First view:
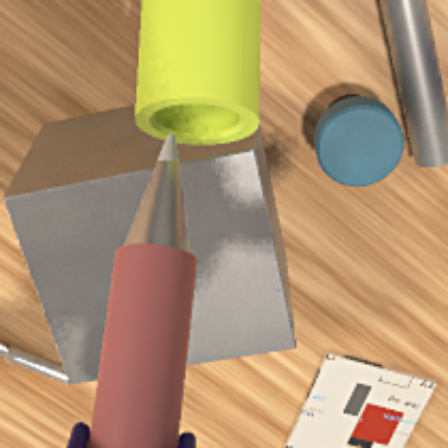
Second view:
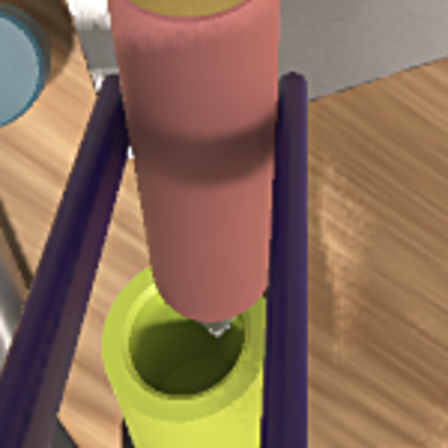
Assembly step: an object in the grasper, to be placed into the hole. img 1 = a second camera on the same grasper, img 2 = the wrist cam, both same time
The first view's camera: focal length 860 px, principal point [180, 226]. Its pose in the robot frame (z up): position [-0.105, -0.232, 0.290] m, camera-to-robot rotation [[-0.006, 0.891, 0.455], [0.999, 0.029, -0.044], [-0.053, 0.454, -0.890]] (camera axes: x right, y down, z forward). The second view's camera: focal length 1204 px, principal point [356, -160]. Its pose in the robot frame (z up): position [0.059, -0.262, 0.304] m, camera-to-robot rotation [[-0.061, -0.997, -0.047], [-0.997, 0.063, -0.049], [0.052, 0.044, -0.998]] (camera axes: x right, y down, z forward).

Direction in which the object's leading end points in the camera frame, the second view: [-0.06, 0.66, 0.75]
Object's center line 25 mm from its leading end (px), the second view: [213, 272]
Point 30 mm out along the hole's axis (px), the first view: [192, 246]
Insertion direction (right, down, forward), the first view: [0.04, -0.96, 0.26]
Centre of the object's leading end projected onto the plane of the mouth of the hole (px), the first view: [172, 119]
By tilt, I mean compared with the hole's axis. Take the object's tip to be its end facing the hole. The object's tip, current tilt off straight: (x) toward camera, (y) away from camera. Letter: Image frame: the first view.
y
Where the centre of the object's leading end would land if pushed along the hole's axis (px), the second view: [219, 340]
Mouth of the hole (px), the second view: [186, 333]
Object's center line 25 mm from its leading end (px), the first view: [158, 237]
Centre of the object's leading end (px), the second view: [217, 330]
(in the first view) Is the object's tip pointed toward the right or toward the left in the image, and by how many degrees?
Toward the right, 4°
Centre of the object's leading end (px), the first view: [171, 135]
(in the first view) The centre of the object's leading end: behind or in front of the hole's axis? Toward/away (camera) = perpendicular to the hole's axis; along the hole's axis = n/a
In front
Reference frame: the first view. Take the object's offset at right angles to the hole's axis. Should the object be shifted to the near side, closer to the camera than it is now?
No
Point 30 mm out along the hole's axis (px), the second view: [165, 252]
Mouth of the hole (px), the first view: [196, 122]
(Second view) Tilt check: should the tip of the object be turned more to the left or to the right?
right
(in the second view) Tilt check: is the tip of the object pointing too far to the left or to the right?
left
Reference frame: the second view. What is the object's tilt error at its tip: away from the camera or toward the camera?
The tip is off by 5° away from the camera.
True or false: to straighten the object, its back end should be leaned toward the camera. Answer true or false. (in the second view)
false
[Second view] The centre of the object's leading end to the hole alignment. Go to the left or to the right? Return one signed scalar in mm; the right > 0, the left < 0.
-5.2
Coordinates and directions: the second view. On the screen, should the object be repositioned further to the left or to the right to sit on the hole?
It should be repositioned further to the left.
